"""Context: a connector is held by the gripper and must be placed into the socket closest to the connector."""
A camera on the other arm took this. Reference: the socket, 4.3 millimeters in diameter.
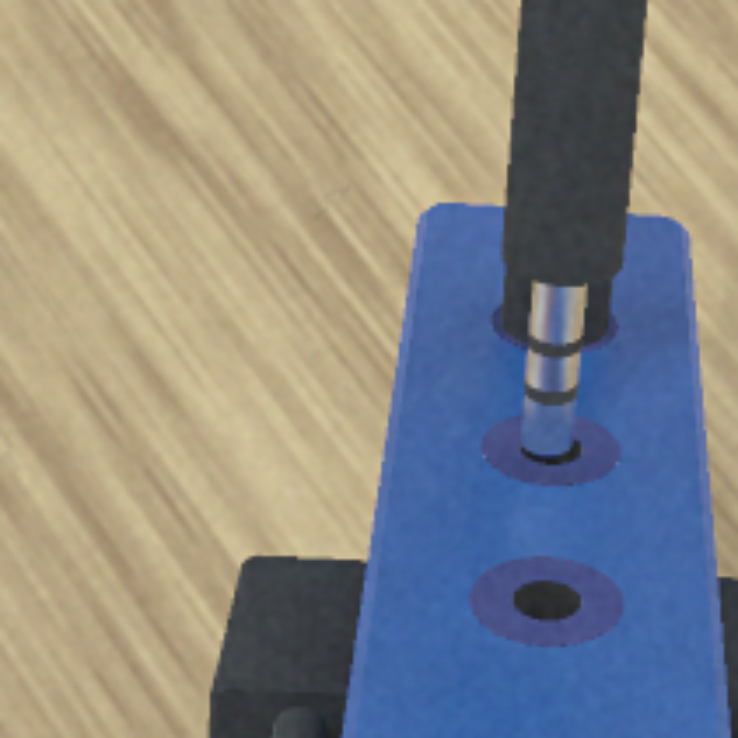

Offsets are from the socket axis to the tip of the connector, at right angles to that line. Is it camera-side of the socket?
Yes.

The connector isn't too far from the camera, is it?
No, it isn't.

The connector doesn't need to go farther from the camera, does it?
Yes, it does.
